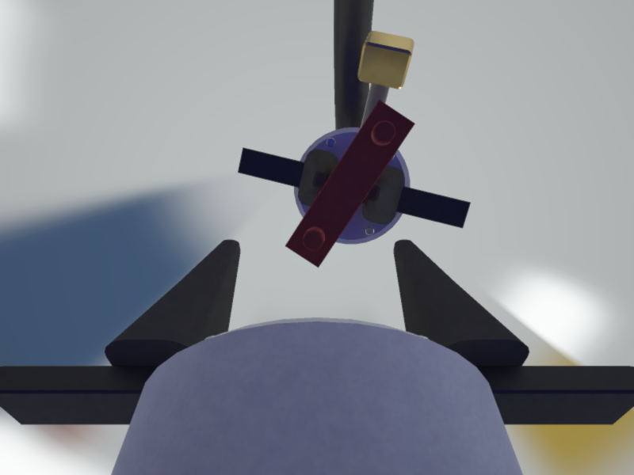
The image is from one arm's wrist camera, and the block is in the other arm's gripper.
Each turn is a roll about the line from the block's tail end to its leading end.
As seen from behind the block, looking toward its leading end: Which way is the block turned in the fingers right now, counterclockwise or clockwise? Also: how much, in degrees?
19° counterclockwise

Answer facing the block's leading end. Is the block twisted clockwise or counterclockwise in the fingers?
clockwise

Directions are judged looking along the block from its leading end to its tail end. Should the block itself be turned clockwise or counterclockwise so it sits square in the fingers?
counterclockwise
